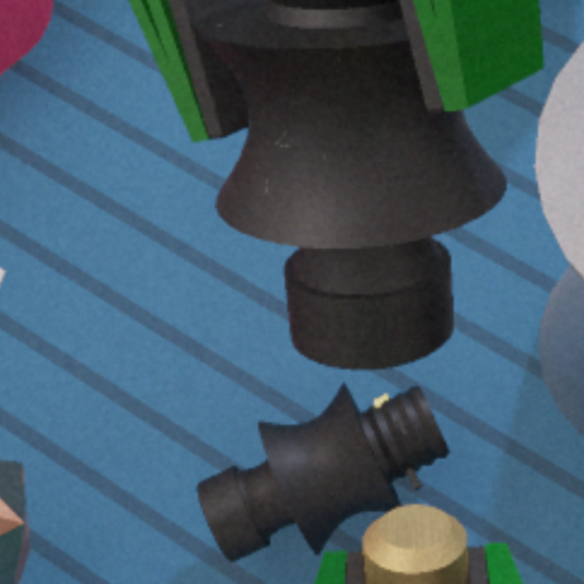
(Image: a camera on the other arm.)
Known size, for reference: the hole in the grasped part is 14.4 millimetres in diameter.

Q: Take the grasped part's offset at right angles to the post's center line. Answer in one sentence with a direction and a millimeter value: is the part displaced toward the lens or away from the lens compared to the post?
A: It is displaced 11 mm away from the lens.
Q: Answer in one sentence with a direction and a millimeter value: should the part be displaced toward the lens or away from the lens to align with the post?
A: It should be displaced 11 mm toward the lens.
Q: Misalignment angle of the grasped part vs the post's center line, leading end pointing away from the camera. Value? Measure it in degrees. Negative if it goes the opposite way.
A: 0
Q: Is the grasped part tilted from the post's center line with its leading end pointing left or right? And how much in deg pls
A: 1 degree right
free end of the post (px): (414, 526)
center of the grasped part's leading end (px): (372, 330)
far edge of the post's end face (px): (412, 504)
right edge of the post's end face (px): (450, 524)
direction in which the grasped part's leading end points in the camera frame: [0.06, 0.92, 0.40]
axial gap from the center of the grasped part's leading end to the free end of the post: 22 mm
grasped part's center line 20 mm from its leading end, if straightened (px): (363, 185)
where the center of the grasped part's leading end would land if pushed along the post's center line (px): (381, 476)
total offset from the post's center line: 12 mm
